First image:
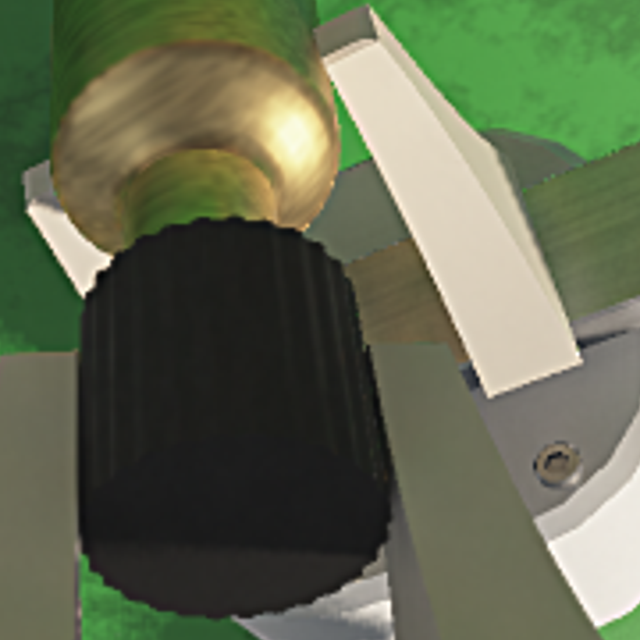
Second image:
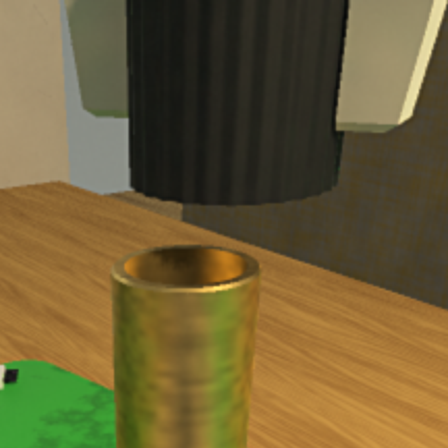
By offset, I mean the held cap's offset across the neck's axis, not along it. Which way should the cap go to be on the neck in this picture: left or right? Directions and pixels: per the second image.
left

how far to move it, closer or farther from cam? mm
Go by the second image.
closer, 9.7 mm

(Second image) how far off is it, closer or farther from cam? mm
farther, 9.7 mm
